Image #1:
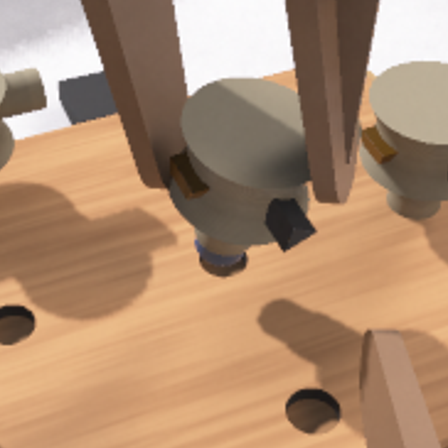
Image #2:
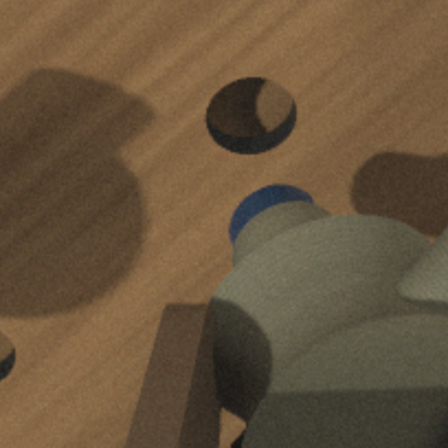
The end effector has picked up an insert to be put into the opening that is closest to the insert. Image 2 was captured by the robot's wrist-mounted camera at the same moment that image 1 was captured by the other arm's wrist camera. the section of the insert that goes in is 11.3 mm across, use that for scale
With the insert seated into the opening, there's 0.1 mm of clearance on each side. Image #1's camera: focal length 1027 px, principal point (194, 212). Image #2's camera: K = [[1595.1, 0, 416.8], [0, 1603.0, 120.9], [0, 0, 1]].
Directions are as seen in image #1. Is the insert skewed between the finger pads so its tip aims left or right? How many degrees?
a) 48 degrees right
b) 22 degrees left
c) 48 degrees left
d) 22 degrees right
b

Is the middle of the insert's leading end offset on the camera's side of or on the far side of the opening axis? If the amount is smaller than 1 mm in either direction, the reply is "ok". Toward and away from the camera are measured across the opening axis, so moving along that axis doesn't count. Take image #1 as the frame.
camera's side

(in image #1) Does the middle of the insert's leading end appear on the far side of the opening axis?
no

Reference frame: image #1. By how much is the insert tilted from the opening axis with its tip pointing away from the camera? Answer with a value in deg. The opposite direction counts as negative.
4

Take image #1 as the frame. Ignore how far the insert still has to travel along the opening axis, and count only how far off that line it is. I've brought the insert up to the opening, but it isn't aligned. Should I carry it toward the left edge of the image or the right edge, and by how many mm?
The right edge, 1 mm

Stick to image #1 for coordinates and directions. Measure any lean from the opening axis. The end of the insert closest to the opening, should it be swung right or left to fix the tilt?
It should be swung right.

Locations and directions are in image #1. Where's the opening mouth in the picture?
(223, 259)

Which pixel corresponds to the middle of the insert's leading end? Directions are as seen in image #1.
(219, 246)

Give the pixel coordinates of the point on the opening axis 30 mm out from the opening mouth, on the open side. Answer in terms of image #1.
(227, 165)

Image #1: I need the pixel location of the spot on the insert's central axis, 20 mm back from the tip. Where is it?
(238, 188)

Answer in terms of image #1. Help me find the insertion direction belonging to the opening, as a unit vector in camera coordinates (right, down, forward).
[-0.01, 0.70, 0.71]

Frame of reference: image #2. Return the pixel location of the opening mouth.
(251, 116)

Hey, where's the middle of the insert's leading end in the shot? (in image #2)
(272, 220)

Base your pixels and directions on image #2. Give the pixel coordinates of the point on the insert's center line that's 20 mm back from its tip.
(324, 323)

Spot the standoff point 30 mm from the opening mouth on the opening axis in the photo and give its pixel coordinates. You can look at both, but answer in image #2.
(277, 262)

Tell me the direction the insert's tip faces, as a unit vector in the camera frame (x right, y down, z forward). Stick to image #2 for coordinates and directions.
[-0.37, -0.53, 0.76]

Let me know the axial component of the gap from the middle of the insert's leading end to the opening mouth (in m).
0.012

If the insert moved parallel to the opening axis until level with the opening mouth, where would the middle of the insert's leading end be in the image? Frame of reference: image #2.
(261, 164)

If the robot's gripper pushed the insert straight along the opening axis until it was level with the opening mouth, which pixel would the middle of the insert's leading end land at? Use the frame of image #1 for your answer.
(218, 282)

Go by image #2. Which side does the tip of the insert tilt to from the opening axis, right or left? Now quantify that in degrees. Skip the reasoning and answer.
11 degrees left

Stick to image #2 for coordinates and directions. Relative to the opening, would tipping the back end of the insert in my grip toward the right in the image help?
No
